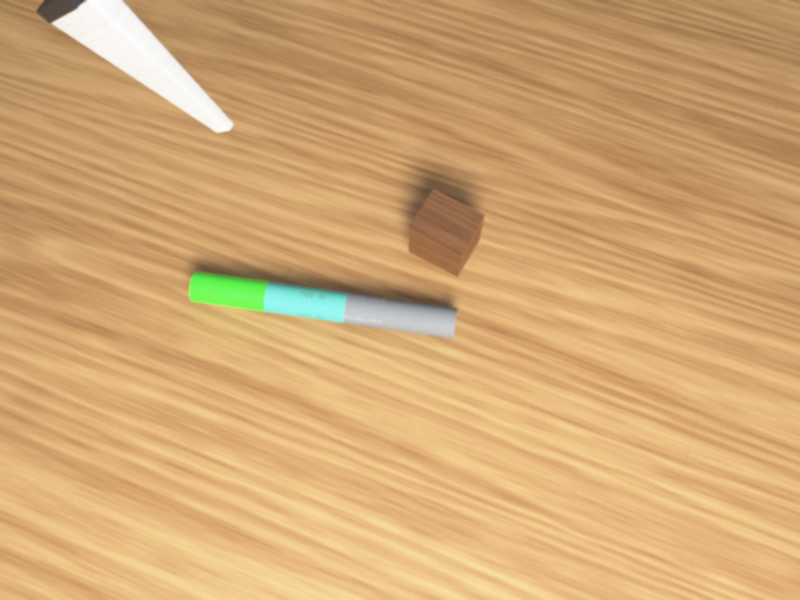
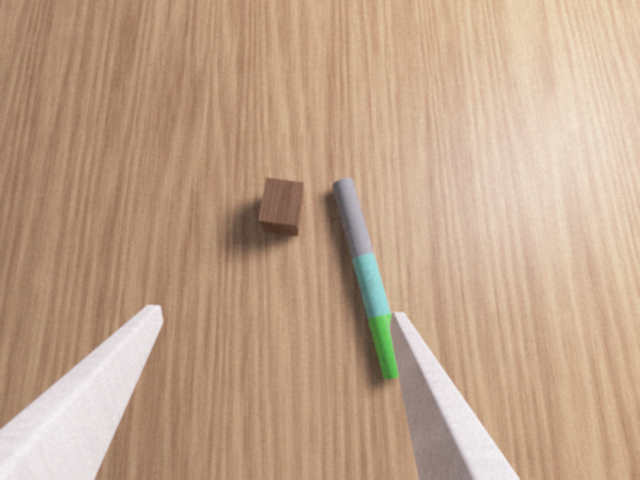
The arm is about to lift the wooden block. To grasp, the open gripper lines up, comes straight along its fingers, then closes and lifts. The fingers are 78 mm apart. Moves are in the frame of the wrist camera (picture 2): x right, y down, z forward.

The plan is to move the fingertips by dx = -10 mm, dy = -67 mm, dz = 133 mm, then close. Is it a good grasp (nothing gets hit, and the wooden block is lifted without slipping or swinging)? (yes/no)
yes

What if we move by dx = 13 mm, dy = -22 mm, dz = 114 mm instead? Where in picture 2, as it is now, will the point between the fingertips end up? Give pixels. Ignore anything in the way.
(318, 246)

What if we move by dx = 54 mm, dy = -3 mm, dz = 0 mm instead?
(434, 307)

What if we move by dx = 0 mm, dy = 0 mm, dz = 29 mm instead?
(285, 302)

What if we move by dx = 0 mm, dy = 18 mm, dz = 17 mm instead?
(282, 352)

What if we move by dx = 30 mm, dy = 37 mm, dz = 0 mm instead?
(365, 425)

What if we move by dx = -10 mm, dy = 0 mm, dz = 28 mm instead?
(261, 303)

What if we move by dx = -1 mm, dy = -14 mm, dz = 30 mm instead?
(282, 269)

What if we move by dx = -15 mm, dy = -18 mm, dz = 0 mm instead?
(232, 265)
